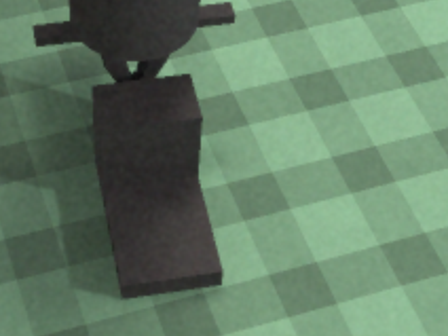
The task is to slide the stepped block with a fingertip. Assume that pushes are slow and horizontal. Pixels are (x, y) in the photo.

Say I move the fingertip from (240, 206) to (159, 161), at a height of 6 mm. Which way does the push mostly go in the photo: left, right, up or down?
left

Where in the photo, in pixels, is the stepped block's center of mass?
(150, 167)

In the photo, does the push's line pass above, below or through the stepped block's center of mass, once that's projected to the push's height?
Above it

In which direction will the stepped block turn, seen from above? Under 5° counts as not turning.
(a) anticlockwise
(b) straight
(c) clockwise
a
